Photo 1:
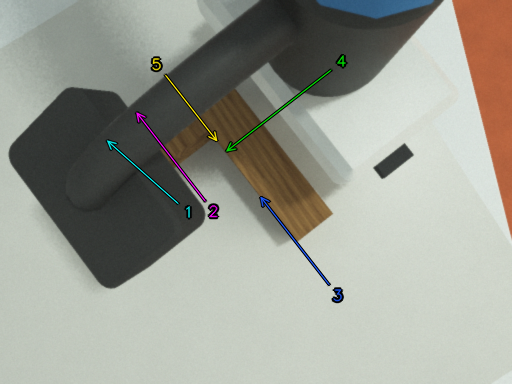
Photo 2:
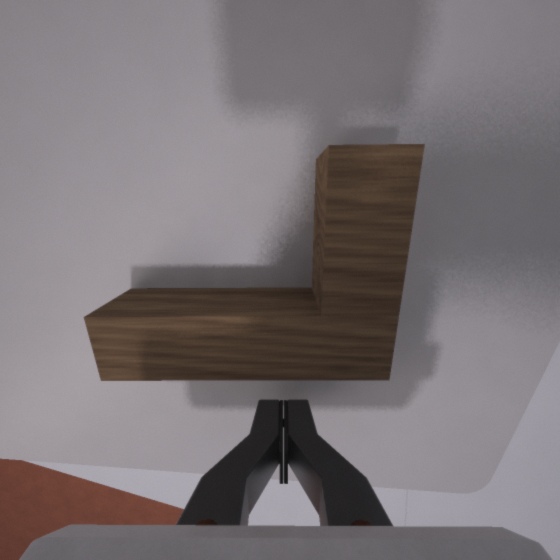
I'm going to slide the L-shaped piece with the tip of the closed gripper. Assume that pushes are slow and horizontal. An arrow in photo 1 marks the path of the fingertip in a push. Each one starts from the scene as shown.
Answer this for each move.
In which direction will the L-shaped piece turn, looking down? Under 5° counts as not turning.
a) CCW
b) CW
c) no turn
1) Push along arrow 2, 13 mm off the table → b
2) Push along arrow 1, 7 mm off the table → b
